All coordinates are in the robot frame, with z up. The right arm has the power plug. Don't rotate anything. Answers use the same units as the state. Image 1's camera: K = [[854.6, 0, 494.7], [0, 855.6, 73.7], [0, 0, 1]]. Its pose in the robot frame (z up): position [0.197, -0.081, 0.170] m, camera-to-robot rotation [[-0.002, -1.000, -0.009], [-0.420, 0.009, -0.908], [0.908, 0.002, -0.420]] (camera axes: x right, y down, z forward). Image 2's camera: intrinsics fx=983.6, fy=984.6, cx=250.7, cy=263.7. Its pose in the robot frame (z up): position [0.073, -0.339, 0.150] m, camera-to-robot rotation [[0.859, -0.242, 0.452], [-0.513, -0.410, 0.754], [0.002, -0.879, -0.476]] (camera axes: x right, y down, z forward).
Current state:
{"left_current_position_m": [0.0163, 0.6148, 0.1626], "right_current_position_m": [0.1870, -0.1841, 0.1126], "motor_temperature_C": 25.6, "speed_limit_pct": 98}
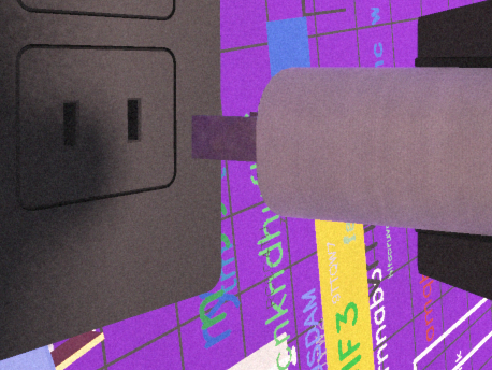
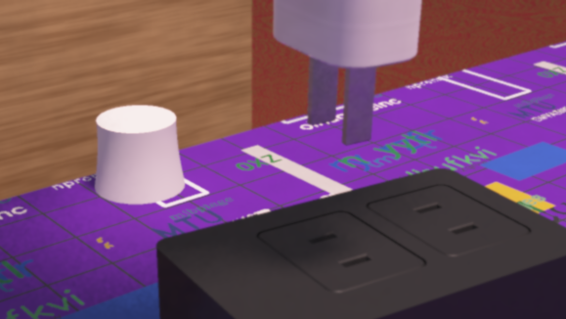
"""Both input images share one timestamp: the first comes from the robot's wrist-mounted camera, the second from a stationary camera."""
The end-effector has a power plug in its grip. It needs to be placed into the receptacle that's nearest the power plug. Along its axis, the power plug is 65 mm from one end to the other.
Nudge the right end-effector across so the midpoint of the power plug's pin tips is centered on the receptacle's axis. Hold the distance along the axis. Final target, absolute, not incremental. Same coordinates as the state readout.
[0.1880, -0.1851, 0.1126]
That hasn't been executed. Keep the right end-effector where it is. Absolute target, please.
[0.1870, -0.1841, 0.1126]
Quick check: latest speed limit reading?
98%
